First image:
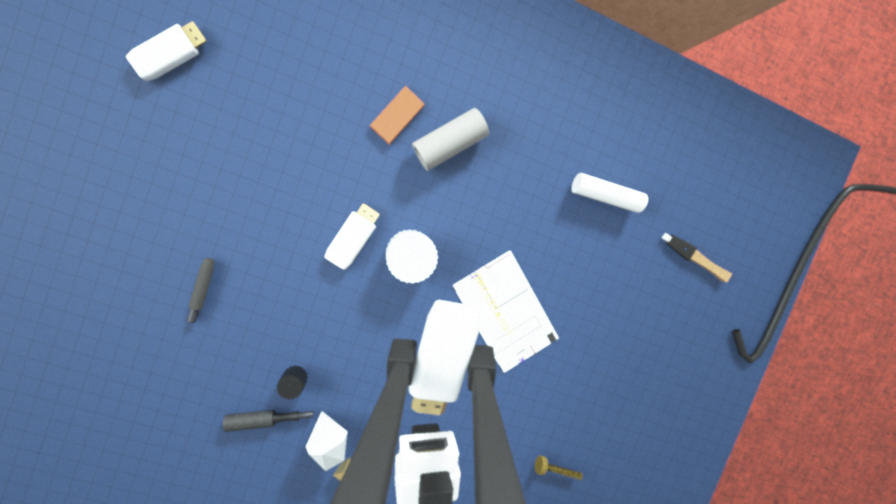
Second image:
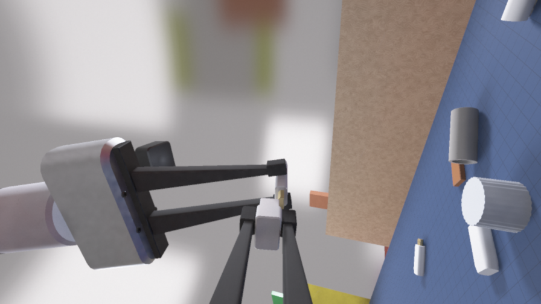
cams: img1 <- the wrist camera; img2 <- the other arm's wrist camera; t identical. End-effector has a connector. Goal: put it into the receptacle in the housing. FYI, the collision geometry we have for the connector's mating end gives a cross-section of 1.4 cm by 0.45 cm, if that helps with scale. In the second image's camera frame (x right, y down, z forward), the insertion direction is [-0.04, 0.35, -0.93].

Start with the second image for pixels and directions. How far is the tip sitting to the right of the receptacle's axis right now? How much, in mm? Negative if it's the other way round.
8

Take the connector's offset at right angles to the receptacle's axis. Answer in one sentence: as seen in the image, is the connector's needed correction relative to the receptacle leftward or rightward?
Its needed correction is leftward.

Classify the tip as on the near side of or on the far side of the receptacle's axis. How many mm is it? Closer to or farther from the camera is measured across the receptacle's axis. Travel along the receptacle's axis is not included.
0 mm

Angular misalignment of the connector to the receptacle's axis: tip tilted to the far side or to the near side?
far side
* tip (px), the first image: [427, 410]
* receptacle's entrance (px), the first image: [428, 445]
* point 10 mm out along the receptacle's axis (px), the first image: [430, 426]
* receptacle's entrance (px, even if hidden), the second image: [269, 212]
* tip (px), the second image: [280, 204]
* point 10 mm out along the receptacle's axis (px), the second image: [269, 204]
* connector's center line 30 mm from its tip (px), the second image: [281, 180]
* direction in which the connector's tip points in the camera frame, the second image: [-0.06, 0.52, -0.85]
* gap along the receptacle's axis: 11 mm
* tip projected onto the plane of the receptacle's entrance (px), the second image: [280, 213]
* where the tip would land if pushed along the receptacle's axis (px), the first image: [426, 430]
